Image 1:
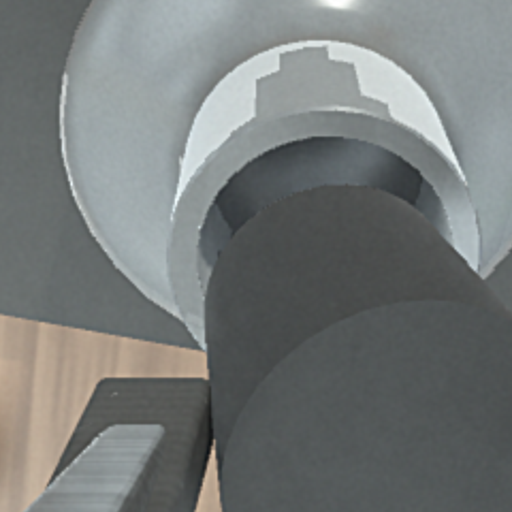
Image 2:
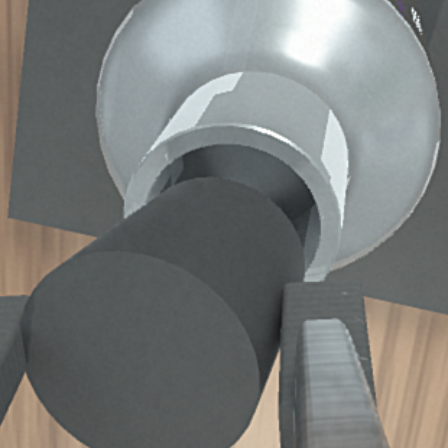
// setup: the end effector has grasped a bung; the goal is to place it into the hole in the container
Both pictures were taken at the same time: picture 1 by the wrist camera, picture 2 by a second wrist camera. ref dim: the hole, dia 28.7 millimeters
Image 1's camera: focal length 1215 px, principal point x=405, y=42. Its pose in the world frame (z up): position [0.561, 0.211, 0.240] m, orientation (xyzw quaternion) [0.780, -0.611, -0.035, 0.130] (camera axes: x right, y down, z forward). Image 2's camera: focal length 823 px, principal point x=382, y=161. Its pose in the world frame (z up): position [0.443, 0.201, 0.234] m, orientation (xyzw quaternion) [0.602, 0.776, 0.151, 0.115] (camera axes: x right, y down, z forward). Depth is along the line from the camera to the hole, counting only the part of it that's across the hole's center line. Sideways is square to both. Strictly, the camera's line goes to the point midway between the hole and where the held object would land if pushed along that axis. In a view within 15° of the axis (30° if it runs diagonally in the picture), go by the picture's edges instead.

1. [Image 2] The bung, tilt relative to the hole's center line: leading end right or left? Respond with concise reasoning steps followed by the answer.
Leading end at x=220, y=258
20 mm back along its center line: x=166, y=328
If it were straight, that would be at x=192, y=334
The difference has a component of 26.4 px left
At about 7.95 px/mm, that's 26.4 / 7.95 = 3.3 mm
Its rear end leans asin(3.3 / 20) = 9° that way, so its leading end points right
Answer: Right

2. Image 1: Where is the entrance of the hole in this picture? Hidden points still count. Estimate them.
x=326, y=257

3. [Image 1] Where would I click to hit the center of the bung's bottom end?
x=330, y=301

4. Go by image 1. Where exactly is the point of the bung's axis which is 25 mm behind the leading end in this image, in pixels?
x=392, y=441

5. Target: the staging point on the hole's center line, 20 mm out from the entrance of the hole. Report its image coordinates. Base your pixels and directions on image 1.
x=335, y=344

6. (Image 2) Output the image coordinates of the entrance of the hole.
x=232, y=226

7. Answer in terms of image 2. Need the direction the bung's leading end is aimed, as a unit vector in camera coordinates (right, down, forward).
[0.16, -0.33, 0.93]

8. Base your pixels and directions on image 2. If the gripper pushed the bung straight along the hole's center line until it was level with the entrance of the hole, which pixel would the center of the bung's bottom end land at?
x=232, y=226

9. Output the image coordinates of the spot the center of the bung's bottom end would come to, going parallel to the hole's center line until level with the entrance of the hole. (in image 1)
x=326, y=257
